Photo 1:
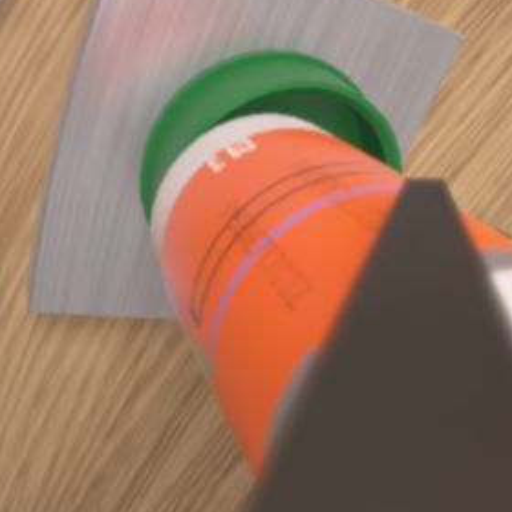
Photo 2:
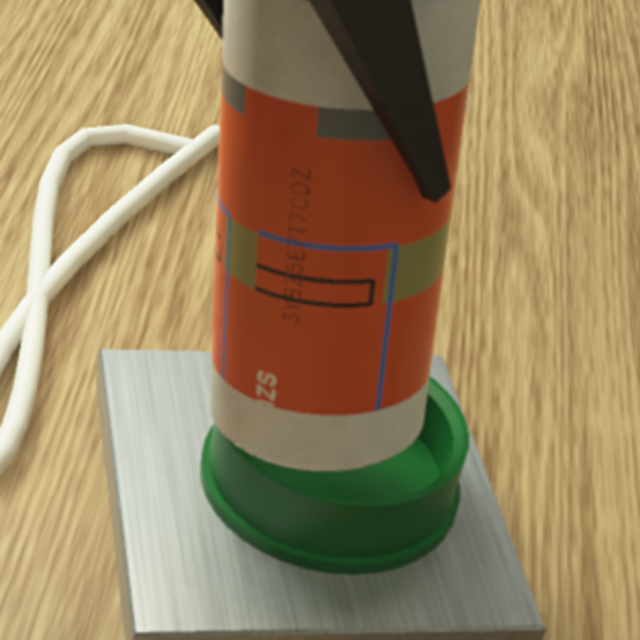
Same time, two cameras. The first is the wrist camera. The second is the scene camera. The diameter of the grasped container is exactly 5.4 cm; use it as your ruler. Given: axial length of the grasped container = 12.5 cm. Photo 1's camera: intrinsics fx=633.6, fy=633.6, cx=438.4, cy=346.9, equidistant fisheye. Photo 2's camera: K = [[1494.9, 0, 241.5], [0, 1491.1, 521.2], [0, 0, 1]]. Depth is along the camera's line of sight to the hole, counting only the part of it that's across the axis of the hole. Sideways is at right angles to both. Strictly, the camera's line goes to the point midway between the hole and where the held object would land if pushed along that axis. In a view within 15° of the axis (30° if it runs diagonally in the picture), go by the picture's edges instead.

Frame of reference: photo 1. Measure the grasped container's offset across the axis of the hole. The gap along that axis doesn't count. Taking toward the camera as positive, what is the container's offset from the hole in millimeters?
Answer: 4.4 mm

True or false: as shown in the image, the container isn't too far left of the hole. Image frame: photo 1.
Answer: False

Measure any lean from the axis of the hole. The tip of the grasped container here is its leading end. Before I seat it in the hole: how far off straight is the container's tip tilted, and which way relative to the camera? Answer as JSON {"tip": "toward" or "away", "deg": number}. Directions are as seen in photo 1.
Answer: {"tip": "away", "deg": 8}

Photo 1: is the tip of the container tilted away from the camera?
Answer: yes

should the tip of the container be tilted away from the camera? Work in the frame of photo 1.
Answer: no
